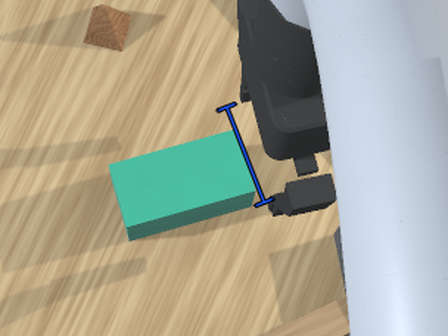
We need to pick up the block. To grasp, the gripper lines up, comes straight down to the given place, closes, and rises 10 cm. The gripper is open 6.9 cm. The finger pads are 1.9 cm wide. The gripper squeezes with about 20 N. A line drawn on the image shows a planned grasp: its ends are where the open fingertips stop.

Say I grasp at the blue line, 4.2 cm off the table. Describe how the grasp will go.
The fingers miss it, and close on air.
